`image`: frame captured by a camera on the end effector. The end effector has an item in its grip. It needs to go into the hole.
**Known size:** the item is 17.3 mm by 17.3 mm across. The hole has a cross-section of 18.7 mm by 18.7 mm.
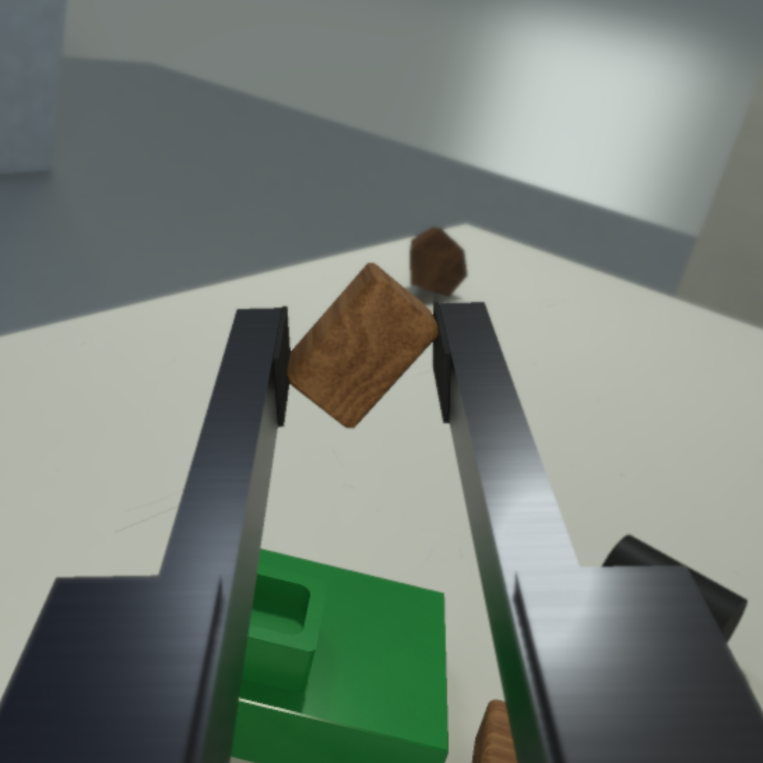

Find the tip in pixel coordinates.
[317, 393]
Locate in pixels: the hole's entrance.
[270, 602]
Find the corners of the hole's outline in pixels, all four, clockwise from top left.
[240, 569], [312, 587], [301, 637], [224, 618]
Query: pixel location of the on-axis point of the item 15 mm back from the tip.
[366, 338]
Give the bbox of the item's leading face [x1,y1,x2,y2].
[287, 358, 349, 430]
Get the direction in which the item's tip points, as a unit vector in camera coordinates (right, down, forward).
[-0.65, 0.74, 0.19]
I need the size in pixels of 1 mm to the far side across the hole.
2.7
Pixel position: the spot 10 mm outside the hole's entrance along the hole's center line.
[277, 569]
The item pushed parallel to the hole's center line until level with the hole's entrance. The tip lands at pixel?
[261, 642]
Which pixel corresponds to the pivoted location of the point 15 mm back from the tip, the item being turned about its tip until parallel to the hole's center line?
[333, 325]
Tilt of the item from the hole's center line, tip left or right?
Left
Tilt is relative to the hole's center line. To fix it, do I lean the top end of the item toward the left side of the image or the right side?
Left side
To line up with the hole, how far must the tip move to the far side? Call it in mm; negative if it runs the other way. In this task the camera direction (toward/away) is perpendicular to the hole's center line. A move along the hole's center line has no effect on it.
14
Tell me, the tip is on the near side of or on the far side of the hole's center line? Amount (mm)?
14 mm to the near side
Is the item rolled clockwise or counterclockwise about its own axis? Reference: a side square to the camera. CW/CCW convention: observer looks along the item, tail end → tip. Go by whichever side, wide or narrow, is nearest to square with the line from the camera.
Counterclockwise
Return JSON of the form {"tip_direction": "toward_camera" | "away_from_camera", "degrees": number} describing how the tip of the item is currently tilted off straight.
{"tip_direction": "toward_camera", "degrees": 10}
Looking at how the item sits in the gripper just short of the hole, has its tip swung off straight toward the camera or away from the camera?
Its tip has swung 10° toward the camera.
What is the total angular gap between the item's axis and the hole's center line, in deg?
29
